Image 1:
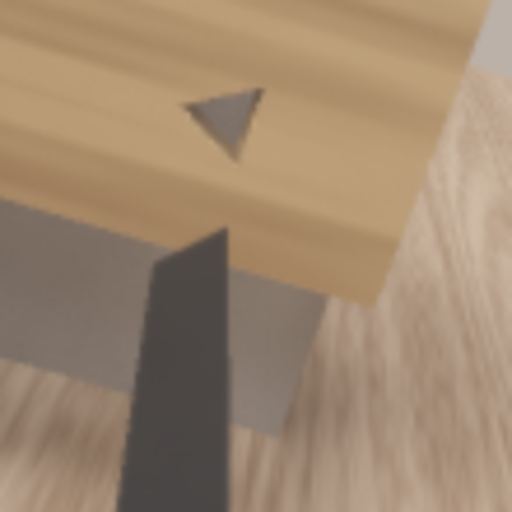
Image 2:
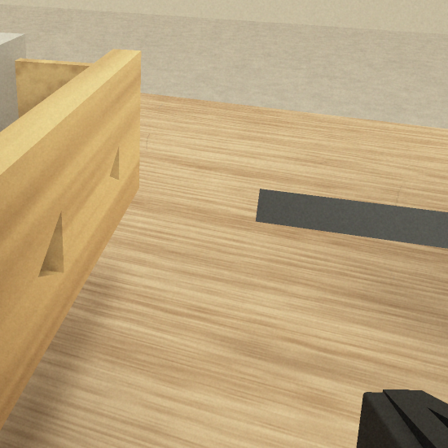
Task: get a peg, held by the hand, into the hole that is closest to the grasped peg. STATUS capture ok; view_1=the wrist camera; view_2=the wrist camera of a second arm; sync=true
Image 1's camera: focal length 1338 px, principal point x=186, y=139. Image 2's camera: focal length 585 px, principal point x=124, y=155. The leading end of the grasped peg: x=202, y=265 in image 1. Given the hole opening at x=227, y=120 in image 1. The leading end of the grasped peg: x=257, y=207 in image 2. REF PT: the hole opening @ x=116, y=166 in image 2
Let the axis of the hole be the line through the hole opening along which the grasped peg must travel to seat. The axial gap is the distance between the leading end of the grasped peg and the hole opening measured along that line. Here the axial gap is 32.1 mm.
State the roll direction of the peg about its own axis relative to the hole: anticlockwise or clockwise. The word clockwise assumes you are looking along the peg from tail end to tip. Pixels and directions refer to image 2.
anticlockwise
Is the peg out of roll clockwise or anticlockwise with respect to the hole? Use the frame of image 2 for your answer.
anticlockwise
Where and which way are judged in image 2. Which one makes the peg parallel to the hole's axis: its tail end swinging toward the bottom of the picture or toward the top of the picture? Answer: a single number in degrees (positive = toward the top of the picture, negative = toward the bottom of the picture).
1
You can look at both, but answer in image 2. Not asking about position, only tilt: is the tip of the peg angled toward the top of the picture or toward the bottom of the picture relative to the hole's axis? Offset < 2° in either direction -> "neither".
neither
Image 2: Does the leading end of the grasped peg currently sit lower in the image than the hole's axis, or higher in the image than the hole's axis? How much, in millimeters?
5.3 mm lower
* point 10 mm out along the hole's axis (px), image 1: x=230, y=145
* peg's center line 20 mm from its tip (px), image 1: x=197, y=362
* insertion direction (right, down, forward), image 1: [0.00, -0.26, 0.96]
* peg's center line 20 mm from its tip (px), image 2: x=356, y=221
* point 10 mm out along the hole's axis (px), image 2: x=159, y=171
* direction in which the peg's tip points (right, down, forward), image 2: [-0.96, -0.11, 0.26]
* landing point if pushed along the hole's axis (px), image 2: x=114, y=190
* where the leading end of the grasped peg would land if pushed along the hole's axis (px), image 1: x=199, y=161
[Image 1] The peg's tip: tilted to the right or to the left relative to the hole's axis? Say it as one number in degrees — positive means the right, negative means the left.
1
